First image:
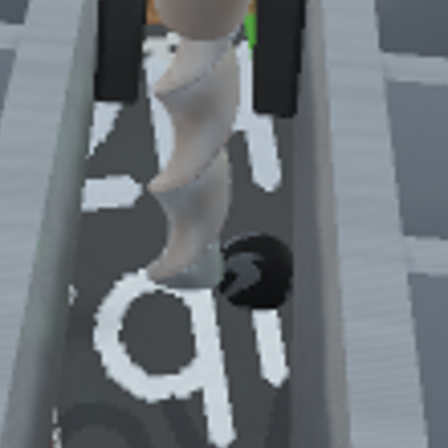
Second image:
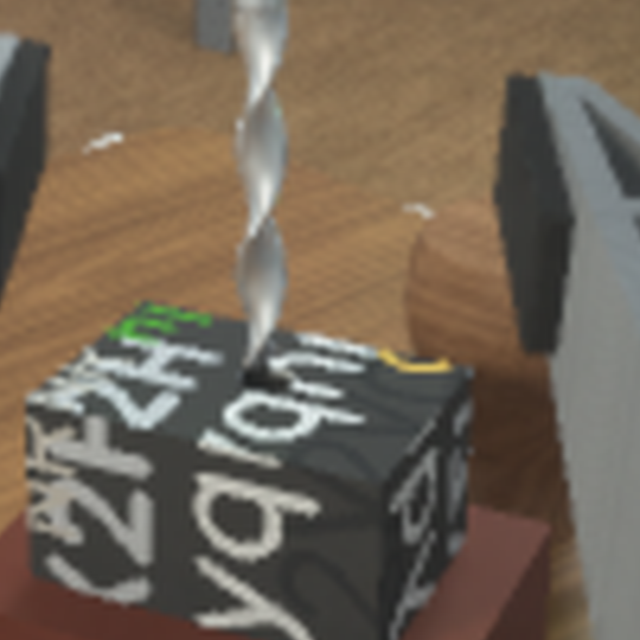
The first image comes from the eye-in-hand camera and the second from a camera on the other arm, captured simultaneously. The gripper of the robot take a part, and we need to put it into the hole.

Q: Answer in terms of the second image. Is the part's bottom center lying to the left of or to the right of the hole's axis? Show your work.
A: Bottom at (260, 359), hole at (266, 379)
Gap along the axis ≈ 6.0 mm
Pushed straight in, it lands at (260, 405)
Its miss has a component of 5.8 px left
Scale that way ≈ 8.47 px/mm
Offset = 5.8 / 8.47 = 0.7 mm
Answer: left
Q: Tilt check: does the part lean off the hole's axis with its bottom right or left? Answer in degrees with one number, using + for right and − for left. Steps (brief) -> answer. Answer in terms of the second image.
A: Bottom at (260, 359)
30 mm back along its center line: (260, 114)
If it were straight, that would be at (261, 114)
The difference has a component of 1.2 px left
At about 9.01 px/mm, that's 1.2 / 9.01 = 0.1 mm
Its back end leans asin(0.1 / 30) = 0° that way
Answer: 0
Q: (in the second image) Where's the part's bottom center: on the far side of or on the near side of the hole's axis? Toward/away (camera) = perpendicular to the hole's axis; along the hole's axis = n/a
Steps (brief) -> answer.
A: The second image: bottom at (260, 359), hole at (266, 379)
The first image: bottom at (183, 274), hole at (256, 272)
Let g be the gap along the axis, d the offset away from the second image's camera, and s the offset to the right in the second image
s ≈ -0.7 mm
In the second image it looks 2.3 mm out along the axis: 0.89 g + 0.45 d = 2.3
In the first image it looks -5.6 mm across the axis (right is positive): 0.76 d + 0.65 s = -5.6
Solving: g = 6.0 mm, d = -6.8 mm
Answer: near side
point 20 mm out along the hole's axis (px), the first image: (271, 162)
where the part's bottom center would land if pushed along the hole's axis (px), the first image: (181, 304)
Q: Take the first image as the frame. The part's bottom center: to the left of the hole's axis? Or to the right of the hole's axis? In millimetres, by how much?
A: left, 5.7 mm
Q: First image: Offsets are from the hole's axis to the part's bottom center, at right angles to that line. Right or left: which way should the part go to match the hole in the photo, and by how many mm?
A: Right, 5.7 mm
